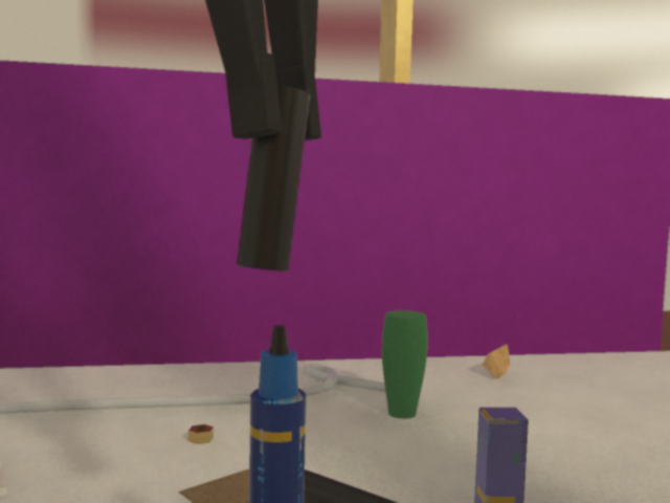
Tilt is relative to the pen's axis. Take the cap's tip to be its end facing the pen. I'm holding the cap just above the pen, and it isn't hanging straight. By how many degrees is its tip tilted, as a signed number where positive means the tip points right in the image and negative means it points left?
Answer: -6°
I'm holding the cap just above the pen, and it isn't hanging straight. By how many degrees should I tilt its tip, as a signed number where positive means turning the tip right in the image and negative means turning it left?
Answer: 6°
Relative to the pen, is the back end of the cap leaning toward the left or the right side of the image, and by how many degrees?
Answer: Toward the right side, 6 degrees
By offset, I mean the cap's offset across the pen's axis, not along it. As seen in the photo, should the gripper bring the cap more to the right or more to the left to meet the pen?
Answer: It should bring it more to the right.
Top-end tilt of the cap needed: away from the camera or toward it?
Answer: The top end needs tilting 5° toward the camera.
